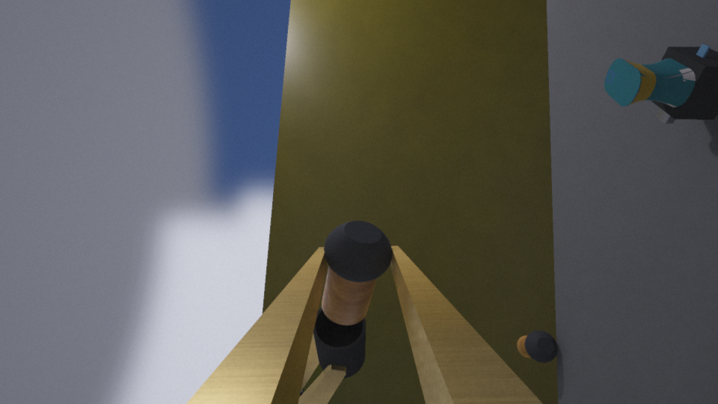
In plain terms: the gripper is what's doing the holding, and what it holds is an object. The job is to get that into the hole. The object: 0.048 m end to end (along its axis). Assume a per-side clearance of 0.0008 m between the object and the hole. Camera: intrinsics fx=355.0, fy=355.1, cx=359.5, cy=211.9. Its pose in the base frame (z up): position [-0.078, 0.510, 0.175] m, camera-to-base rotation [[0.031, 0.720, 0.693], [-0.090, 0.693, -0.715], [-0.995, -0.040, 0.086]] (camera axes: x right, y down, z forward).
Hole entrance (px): (339, 324)
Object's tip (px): (344, 307)
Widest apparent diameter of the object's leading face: 44 px
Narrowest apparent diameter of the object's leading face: 33 px
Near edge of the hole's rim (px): (340, 347)
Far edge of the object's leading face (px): (342, 291)
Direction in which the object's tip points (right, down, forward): [-0.20, 0.83, 0.52]
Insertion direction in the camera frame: [0.00, 0.72, 0.70]
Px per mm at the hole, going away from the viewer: 1.7
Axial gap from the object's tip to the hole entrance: 12.6 mm
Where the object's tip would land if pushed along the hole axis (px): (344, 319)

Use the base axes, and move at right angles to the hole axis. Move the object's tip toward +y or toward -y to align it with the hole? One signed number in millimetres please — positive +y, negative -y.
2.6

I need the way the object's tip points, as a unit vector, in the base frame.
[0.95, 0.22, 0.21]

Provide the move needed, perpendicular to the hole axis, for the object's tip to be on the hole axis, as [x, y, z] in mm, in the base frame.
[-0.1, 2.6, 2.7]

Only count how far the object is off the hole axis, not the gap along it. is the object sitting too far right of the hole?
yes

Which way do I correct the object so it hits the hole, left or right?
left

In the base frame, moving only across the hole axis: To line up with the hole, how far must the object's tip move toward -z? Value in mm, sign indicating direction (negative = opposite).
-2.7

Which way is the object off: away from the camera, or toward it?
away

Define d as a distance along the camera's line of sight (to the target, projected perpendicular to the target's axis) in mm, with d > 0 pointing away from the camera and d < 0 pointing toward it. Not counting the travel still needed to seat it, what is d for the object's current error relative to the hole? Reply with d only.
2.1

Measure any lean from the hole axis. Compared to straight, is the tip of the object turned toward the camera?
Yes

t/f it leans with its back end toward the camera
false

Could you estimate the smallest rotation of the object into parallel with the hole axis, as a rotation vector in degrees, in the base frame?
[0, 10, -13]

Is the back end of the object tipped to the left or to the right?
right

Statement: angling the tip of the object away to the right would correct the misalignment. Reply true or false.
true
